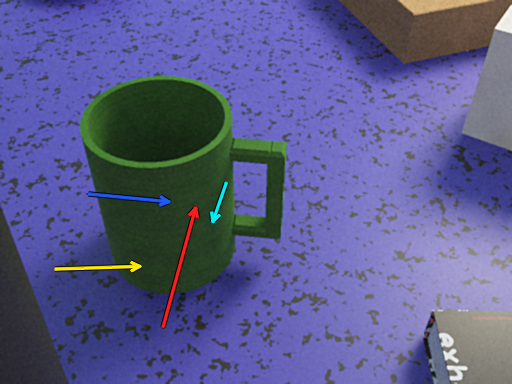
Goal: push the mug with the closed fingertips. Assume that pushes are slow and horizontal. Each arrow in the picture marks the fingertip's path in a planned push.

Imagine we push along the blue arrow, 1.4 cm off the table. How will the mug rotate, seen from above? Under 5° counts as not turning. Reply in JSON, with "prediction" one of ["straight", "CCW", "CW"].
{"prediction": "CW"}
